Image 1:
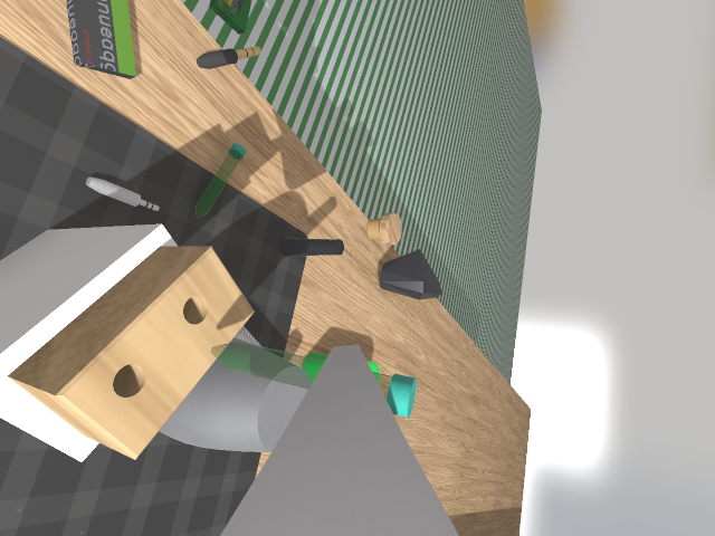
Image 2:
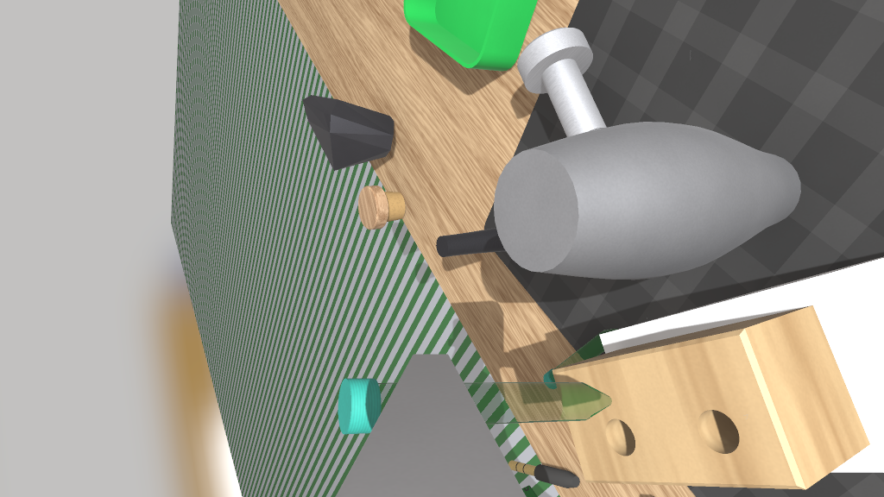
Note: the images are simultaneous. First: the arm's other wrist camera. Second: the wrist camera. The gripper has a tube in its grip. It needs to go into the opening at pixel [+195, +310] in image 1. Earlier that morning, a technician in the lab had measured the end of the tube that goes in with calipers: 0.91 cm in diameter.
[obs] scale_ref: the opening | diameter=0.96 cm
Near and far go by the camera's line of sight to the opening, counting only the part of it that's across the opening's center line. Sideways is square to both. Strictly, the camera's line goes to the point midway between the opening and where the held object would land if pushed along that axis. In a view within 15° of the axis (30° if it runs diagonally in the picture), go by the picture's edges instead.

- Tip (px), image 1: [213, 350]
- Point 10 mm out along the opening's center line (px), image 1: [215, 312]
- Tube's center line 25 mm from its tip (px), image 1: [280, 366]
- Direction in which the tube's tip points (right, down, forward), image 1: [-0.94, -0.14, 0.31]
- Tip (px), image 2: [608, 400]
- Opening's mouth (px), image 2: [620, 437]
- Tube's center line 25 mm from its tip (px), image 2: [522, 402]
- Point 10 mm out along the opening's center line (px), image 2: [594, 448]
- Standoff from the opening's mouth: 7.1 mm
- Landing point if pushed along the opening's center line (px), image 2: [627, 393]
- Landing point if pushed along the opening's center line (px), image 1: [199, 347]

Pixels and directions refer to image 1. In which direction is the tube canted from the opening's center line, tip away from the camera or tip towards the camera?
Towards

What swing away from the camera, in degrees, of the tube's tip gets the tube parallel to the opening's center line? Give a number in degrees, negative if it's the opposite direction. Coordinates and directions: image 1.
+15

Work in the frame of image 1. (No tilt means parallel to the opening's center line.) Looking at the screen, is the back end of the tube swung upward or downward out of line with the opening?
downward

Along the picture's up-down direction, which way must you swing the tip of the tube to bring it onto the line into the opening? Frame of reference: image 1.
Downward

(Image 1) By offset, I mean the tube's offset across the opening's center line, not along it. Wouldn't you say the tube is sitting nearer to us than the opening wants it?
No

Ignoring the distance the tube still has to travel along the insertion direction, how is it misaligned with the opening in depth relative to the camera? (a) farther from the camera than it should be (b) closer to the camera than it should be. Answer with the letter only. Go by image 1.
a
